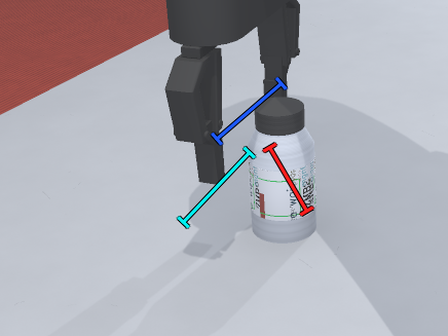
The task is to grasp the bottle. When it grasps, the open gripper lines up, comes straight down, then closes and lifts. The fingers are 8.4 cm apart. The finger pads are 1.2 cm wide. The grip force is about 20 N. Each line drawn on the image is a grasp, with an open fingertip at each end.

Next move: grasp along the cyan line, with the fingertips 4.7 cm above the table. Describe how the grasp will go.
A finger hits the bottle on the way in.
